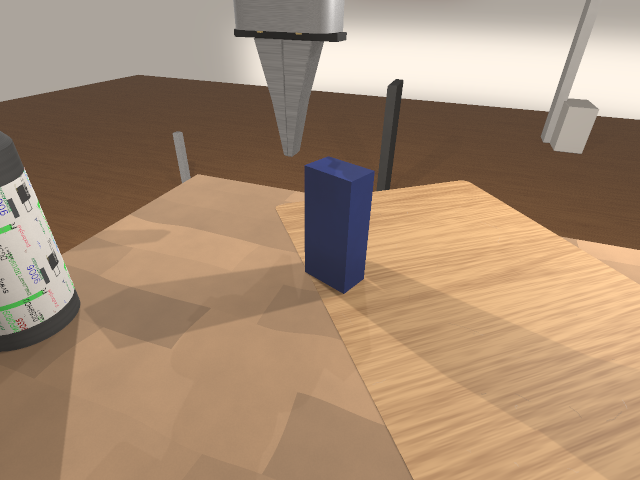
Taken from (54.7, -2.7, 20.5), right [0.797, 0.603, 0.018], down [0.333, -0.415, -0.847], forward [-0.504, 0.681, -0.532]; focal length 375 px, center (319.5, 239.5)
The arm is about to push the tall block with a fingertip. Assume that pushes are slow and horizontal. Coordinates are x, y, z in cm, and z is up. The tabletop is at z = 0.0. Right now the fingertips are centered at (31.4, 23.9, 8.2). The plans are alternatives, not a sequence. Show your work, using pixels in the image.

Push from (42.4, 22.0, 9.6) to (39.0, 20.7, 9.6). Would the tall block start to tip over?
Center of mass: (336, 226)
Path: (383, 173) to (337, 167)
The push is 9.6 cm up, and the edge of the base is 1.6 cm past the center of mass.
Tipping takes table friction over about 0.2, and most tables have more.
Answer: Yes.

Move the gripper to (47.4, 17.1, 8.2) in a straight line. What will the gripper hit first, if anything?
Path of the gripper's tip: (292, 154) to (413, 236)
Height above the table: 8.2 cm to 8.2 cm
After 5.8 cm, a finger hits the tall block at (326, 157).
Answer: The tall block
